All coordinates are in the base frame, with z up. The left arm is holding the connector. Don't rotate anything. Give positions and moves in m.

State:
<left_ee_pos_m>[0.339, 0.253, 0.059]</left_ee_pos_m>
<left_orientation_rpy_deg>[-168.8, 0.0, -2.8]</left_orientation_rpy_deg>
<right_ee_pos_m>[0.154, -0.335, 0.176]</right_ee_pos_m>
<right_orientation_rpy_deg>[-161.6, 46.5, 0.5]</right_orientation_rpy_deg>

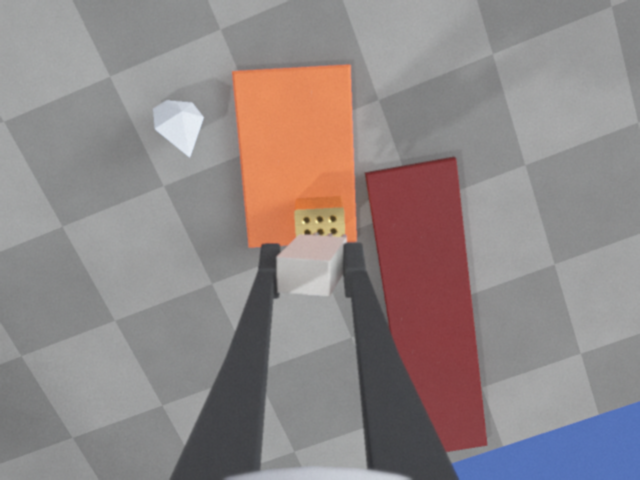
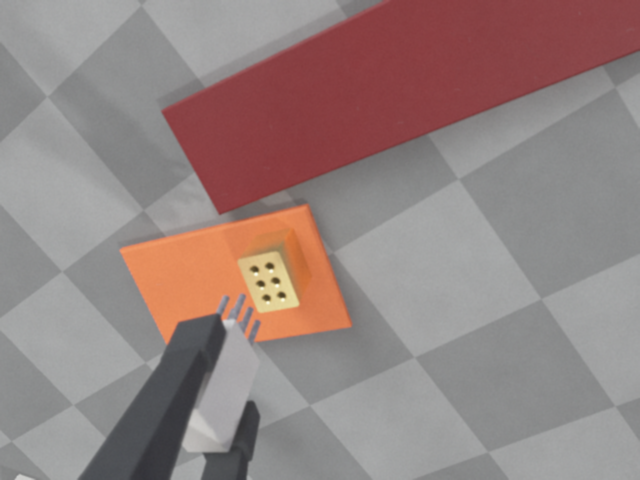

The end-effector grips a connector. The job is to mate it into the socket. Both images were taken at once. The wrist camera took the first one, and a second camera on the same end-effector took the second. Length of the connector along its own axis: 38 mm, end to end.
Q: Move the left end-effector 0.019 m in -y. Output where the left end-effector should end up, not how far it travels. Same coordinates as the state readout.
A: [0.339, 0.234, 0.059]
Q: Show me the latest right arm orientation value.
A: [-161.6, 46.5, 0.5]
